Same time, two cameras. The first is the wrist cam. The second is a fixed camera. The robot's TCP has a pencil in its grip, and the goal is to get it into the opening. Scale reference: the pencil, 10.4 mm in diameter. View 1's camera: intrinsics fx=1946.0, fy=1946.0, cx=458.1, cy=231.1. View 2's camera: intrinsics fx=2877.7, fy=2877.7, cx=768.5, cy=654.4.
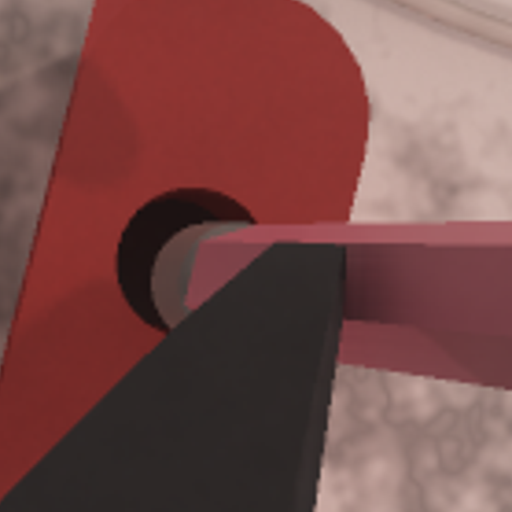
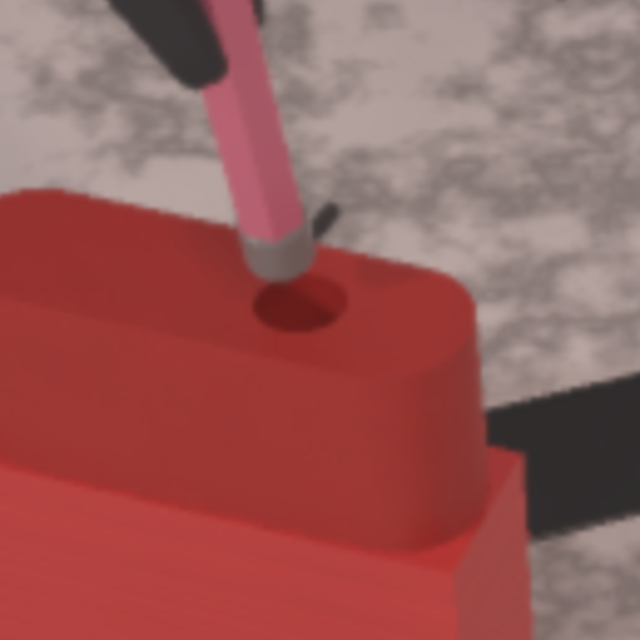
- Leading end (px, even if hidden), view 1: (205, 282)
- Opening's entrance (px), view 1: (193, 262)
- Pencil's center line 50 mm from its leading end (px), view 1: (450, 299)
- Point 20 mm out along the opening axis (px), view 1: (209, 262)
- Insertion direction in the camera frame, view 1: [-0.20, 0.02, 0.98]
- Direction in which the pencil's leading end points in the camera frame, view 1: [-0.43, 0.00, 0.90]
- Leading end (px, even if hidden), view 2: (282, 257)
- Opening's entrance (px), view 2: (300, 303)
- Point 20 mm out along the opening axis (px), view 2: (286, 193)
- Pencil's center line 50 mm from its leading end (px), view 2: (218, 19)
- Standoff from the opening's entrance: 8.8 mm
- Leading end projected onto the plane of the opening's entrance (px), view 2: (288, 304)
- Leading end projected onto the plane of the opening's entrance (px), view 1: (198, 281)
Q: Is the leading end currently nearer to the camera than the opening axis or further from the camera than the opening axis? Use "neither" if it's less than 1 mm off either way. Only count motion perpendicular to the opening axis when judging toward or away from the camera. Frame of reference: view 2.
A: neither
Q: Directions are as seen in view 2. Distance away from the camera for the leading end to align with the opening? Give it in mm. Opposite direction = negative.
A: 0.0
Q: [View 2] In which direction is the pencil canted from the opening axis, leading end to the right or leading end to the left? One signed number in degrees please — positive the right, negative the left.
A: 5
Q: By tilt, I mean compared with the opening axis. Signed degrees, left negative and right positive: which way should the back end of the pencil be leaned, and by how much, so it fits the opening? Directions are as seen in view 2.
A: +5°
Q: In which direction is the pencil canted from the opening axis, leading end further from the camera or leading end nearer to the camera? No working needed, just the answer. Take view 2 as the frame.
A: Further
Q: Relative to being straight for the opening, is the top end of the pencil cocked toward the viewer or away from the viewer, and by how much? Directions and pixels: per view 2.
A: Toward the viewer, 14°
